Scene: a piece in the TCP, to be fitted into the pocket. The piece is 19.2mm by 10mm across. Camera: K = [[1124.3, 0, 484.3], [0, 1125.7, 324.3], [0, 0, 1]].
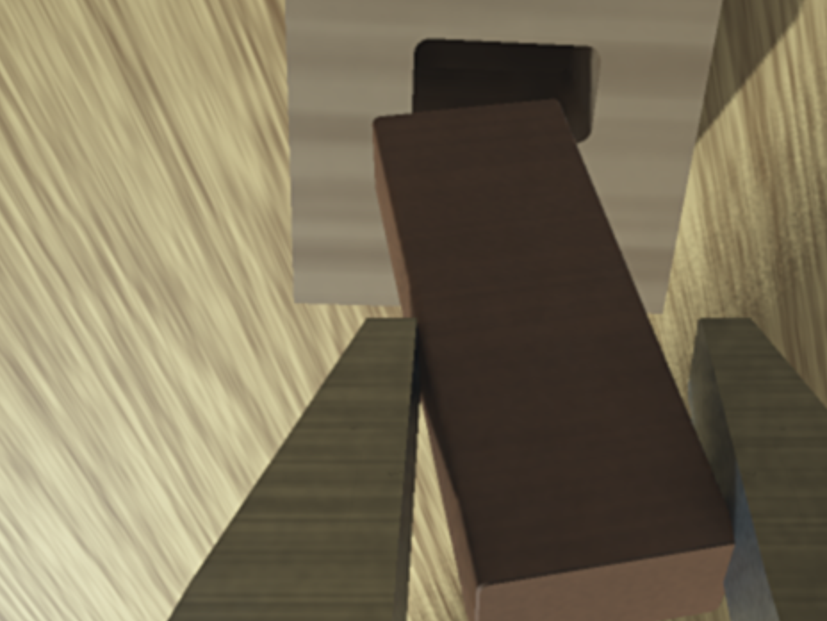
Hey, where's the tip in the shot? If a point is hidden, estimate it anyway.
(466,146)

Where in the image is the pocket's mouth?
(505,92)

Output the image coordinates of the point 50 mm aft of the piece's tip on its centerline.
(596,568)

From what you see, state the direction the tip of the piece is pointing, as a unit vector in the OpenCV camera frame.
[-0.20, -0.72, 0.66]

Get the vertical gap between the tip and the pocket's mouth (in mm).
14.7 mm

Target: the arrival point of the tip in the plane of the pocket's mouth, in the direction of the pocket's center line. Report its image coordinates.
(460,90)

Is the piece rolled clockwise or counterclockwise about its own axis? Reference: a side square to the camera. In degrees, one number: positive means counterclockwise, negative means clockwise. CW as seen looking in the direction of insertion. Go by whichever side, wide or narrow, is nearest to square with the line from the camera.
-15

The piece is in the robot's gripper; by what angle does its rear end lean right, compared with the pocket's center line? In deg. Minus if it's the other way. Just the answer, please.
7

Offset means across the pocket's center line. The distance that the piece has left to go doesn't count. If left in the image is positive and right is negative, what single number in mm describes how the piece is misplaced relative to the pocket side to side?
+4.9 mm

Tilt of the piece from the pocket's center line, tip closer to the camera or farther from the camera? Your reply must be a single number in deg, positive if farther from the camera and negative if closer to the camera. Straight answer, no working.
-14

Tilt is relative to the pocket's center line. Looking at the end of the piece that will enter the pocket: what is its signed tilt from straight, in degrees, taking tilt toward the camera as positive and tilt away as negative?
14°

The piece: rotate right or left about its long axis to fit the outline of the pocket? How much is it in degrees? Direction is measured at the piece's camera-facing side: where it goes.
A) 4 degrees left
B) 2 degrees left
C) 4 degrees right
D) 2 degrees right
C

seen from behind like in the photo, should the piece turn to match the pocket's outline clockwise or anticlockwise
clockwise

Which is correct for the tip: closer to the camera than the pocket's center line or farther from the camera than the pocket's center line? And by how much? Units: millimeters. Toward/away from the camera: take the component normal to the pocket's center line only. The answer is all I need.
closer, 1.0 mm

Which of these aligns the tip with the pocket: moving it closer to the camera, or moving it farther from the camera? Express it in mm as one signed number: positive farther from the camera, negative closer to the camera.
1.0

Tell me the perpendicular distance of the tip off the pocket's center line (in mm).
5.0 mm
